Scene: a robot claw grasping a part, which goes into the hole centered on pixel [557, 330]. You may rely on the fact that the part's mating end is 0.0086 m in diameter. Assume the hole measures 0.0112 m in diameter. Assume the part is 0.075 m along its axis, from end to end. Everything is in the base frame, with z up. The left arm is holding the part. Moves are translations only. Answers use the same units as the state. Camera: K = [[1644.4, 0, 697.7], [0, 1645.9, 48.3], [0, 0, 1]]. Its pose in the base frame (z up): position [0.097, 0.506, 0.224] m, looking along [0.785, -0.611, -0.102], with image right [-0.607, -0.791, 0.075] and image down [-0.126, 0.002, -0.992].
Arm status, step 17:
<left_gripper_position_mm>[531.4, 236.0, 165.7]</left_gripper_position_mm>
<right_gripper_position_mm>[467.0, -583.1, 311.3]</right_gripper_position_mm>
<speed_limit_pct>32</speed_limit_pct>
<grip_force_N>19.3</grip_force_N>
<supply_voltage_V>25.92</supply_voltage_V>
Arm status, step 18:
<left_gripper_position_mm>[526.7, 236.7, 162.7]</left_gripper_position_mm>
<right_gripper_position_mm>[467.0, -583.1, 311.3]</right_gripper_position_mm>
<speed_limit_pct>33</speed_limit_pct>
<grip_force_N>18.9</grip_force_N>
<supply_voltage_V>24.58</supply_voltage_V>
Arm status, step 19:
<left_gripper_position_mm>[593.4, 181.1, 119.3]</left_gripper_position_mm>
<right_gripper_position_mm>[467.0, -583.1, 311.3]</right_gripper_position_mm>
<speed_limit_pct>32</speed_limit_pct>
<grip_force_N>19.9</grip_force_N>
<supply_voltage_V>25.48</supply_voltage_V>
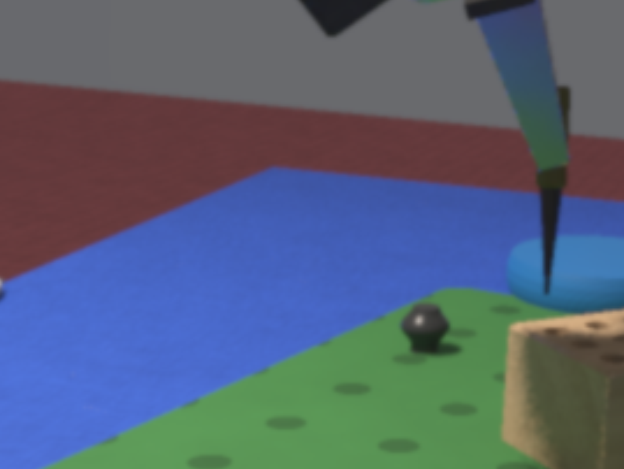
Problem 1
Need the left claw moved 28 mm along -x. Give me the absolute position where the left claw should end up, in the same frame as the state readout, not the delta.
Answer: [565.4, 181.1, 119.3]
